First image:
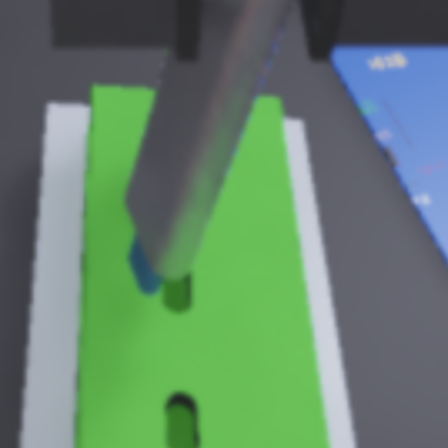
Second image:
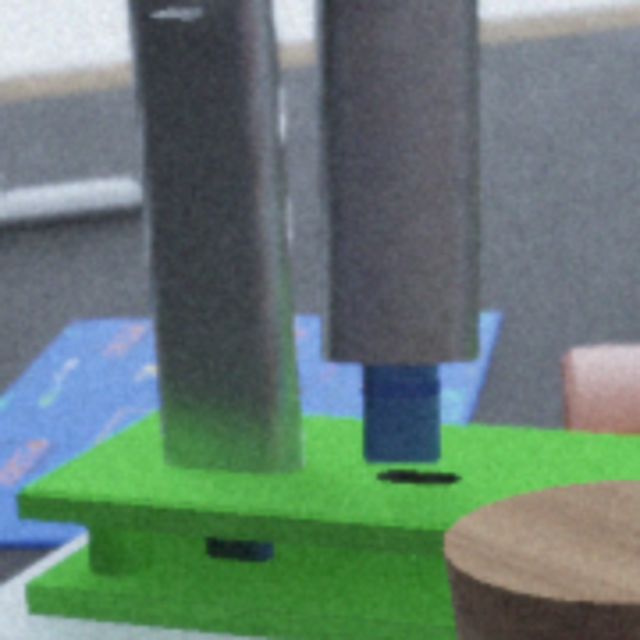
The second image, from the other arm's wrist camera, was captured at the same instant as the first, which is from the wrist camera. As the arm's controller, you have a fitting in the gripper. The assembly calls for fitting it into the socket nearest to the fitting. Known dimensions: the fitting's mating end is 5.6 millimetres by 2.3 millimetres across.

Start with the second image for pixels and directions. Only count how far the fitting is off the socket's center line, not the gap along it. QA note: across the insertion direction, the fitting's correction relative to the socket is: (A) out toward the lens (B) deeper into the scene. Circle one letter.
B
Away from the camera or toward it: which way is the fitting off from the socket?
toward
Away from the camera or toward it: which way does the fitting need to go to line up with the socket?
away
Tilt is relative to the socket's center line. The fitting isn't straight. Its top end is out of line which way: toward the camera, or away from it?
away
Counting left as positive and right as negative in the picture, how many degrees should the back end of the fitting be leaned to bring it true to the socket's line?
2°
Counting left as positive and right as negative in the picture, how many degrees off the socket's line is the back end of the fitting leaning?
-2°
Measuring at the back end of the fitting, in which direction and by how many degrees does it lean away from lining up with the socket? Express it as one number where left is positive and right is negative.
-2°
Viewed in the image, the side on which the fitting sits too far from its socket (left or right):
Left
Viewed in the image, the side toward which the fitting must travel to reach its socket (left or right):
Right
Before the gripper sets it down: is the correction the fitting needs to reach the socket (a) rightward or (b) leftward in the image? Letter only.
a
